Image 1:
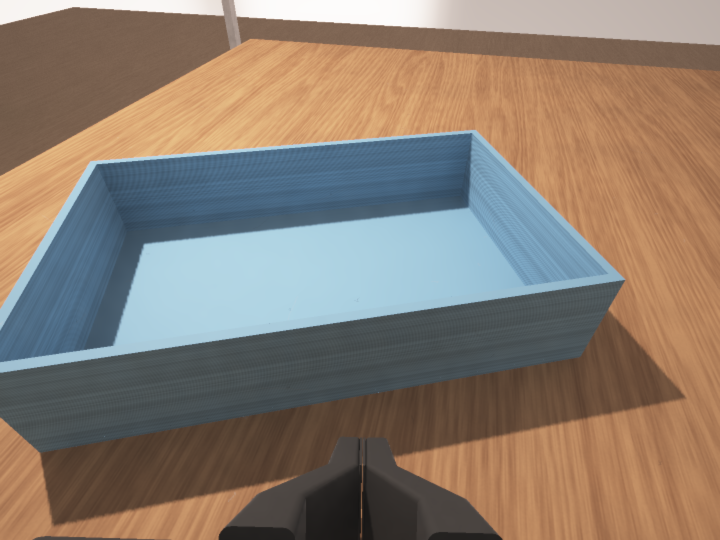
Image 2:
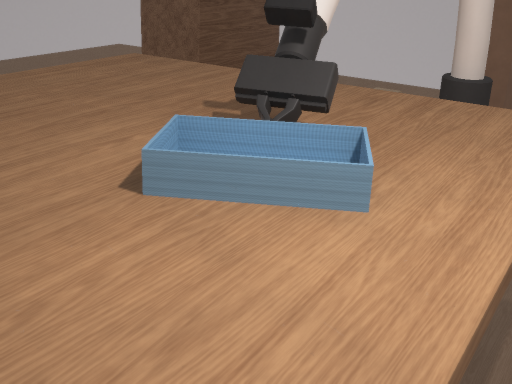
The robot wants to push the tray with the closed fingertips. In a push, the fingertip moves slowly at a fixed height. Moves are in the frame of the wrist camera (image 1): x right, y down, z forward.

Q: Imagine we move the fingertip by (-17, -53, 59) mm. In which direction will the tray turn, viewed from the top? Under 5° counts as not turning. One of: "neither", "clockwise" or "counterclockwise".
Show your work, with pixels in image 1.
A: The push goes from (362, 474) to (322, 290).
In image 1, it goes mostly up.
The center of mass is at (314, 263). Projected to the push's height, it's at (313, 257).
The push's line passes through the center of mass.
Pushing up, through the center of mass, slides it with almost no turn.
Answer: neither

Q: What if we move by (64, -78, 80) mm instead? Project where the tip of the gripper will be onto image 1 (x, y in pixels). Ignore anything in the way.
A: (490, 236)
